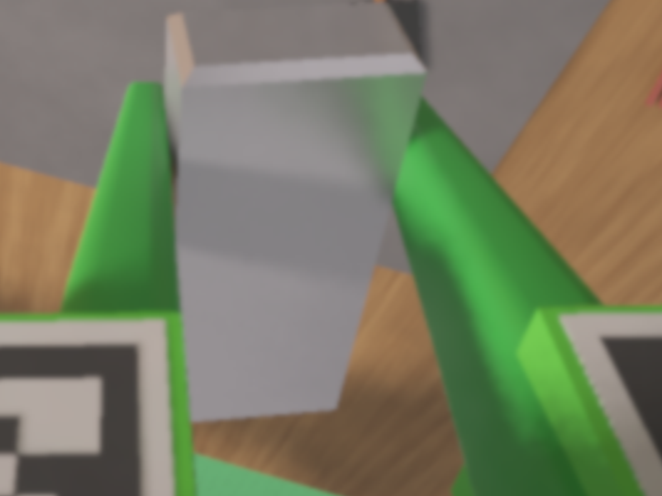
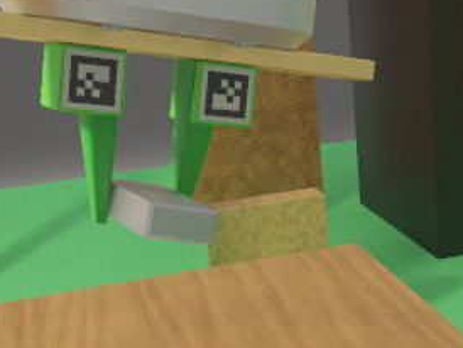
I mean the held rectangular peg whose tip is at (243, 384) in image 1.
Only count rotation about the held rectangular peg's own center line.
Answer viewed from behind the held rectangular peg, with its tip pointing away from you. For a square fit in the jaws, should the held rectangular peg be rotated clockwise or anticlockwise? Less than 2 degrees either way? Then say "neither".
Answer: clockwise
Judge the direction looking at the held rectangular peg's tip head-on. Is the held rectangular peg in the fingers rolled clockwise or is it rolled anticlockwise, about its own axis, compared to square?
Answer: clockwise
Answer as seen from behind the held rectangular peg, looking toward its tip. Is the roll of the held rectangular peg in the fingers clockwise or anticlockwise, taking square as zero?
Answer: anticlockwise
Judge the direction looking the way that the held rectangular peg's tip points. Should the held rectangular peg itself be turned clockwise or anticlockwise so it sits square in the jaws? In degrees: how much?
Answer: 4 degrees clockwise
